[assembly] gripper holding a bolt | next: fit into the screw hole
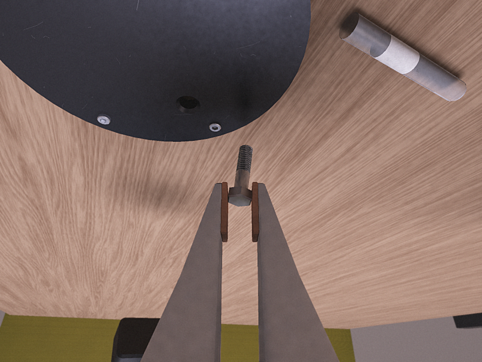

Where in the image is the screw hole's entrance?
(188, 104)

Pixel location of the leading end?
(246, 148)

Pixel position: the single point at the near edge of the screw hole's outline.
(187, 98)

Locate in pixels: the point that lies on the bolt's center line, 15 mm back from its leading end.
(242, 178)

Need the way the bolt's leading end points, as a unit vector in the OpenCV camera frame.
[0.12, -0.86, 0.50]

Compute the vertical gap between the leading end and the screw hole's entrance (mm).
12.6

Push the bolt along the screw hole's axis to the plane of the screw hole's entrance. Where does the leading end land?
(245, 126)

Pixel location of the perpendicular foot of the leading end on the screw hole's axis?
(185, 128)

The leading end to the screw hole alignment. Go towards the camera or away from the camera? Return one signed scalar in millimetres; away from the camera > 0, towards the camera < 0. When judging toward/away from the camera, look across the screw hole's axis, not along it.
-11.1

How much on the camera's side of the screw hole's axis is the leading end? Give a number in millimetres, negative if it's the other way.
-11.1

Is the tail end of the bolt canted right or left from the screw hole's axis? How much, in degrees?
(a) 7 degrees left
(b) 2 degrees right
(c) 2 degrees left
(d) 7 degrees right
a

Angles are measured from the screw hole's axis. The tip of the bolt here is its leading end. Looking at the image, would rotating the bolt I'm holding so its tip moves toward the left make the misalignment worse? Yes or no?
No
